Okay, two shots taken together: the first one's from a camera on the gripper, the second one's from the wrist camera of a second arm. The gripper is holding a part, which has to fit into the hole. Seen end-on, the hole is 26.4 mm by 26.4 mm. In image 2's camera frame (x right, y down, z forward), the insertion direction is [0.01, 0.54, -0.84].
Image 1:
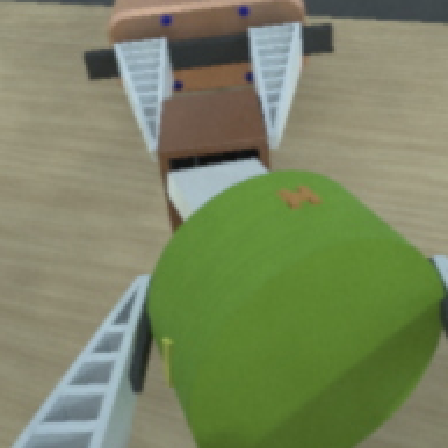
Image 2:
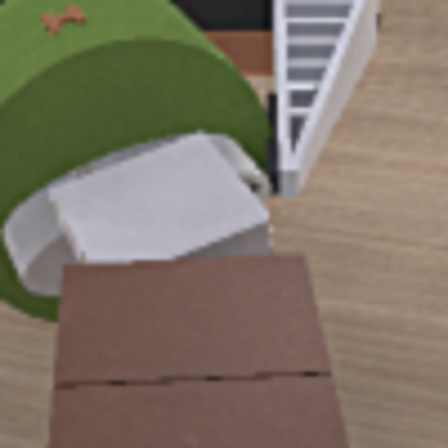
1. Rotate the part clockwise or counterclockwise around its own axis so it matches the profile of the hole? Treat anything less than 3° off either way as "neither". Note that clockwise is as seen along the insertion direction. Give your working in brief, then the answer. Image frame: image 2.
Across its tip, its midline runs from [123, 348] to [278, 284]
Matched to the hole, that would run from [122, 338] to [279, 294]
So it's rolled about 9° clockwise
So: Counterclockwise
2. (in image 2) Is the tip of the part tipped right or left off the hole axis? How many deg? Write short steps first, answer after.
Tip at [202, 316]
50 mm back along its center line: [96, 150]
If it were straight, that would be at [186, 139]
The difference has a component of 90.6 px left
At about 5.51 px/mm, that's 90.6 / 5.51 = 16.4 mm
Its rear end leans asin(16.4 / 50) = 19° that way, so its tip points right
So: 19° right
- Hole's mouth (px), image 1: [218, 191]
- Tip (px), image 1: [211, 204]
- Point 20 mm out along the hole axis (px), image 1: [222, 232]
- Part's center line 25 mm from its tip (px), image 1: [247, 253]
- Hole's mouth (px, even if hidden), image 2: [187, 348]
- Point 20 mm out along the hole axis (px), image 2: [181, 261]
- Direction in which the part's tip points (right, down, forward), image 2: [0.33, 0.50, -0.80]
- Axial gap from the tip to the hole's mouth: 6.5 mm
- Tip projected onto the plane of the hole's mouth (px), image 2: [205, 346]
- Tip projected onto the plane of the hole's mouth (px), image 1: [210, 191]
